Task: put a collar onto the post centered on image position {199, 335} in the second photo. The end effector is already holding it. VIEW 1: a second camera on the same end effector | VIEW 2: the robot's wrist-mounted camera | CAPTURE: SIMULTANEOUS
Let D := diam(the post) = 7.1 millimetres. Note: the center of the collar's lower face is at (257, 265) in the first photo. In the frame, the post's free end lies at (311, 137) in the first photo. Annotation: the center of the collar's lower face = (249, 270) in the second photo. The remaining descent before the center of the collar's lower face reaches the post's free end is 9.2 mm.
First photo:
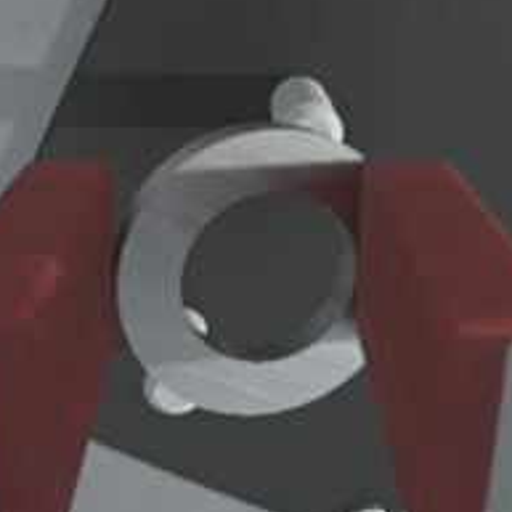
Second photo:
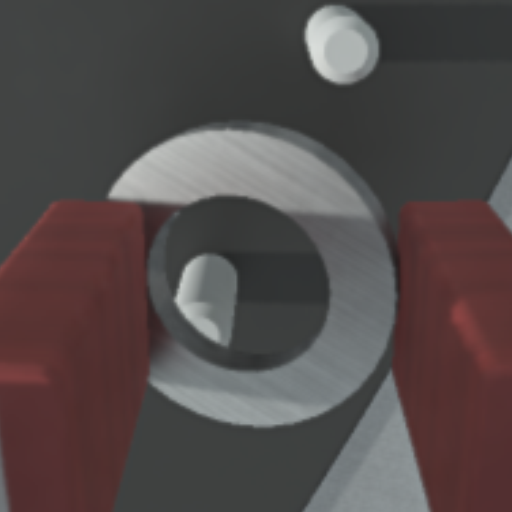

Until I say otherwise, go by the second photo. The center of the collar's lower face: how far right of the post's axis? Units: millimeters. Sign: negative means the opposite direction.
4

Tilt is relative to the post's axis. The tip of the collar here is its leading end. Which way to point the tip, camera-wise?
Away from the camera.

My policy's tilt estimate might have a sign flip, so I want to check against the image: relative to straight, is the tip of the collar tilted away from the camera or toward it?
The tip is tilted toward the camera.

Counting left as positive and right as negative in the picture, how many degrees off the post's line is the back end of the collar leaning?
15°

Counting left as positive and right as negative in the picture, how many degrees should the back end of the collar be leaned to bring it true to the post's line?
-15°

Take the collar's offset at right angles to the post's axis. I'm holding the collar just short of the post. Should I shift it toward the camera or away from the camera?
I should shift it away from the camera.

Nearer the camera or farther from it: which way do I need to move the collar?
Farther from it.

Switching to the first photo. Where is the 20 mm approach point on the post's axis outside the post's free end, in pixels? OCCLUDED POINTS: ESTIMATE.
(331, 191)

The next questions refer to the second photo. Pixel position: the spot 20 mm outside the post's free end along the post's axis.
(181, 424)

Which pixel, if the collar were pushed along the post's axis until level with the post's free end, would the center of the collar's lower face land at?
(252, 241)

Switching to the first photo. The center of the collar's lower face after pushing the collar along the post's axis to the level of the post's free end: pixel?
(255, 234)
